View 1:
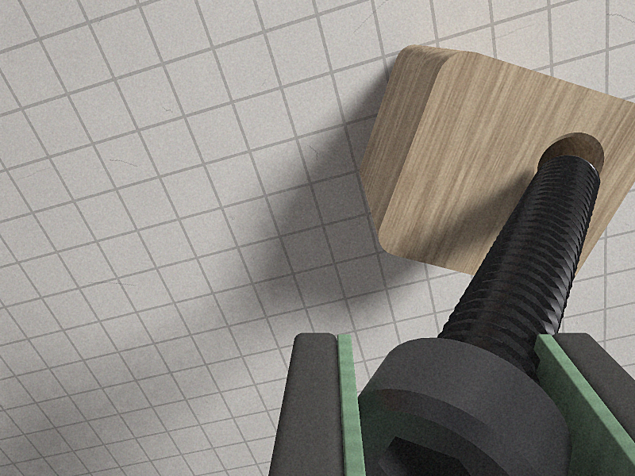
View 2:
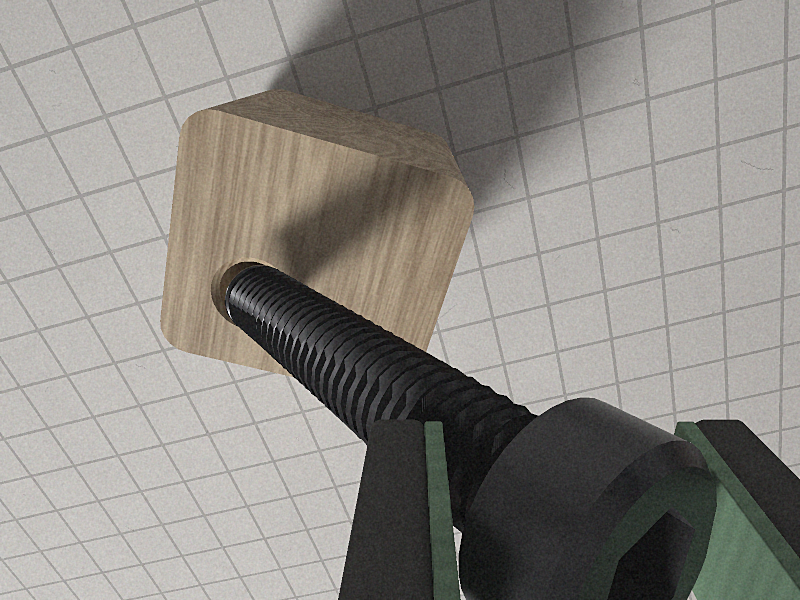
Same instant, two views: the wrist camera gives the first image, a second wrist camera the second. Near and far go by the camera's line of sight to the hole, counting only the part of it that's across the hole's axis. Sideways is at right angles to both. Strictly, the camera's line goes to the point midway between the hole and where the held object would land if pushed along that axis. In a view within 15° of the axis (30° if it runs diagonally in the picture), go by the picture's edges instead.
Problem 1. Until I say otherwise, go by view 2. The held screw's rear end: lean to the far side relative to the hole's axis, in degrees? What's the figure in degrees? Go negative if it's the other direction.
-25
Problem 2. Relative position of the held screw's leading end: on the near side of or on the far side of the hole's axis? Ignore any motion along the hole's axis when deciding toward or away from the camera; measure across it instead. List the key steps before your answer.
View 2: tip at [257, 296], hole at [251, 294]
View 1: tip at [566, 181], hole at [568, 166]
Let g be the gap along the axis, d the offset away from view 2's camera, and s the offset to the right in view 2
s ≈ 2.0 mm
In view 2 it looks -0.5 mm out along the axis: 0.48 g + 0.88 d - 0.01 s = -0.5
In view 1 it looks 4.5 mm across the axis (down is positive): -0.99 d - 0.13 s = 4.5
Solving: g = 7.8 mm, d = -4.8 mm
Answer: near side
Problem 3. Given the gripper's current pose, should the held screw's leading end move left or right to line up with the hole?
left
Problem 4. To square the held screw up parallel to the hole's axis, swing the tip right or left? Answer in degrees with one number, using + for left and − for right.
-24
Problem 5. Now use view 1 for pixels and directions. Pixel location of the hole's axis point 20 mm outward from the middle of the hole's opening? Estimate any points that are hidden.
[602, 184]
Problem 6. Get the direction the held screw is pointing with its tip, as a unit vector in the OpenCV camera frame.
[0.56, -0.44, 0.70]
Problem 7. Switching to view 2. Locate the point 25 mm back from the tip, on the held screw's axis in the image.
[292, 321]
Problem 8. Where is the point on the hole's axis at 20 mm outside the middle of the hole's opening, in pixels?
[232, 325]
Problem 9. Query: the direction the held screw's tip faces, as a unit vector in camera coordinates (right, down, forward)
[-0.56, -0.25, 0.79]
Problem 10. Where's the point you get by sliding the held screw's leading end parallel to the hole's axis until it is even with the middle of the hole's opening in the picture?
[264, 286]
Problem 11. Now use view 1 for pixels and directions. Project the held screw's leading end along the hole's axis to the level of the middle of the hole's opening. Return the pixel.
[554, 174]
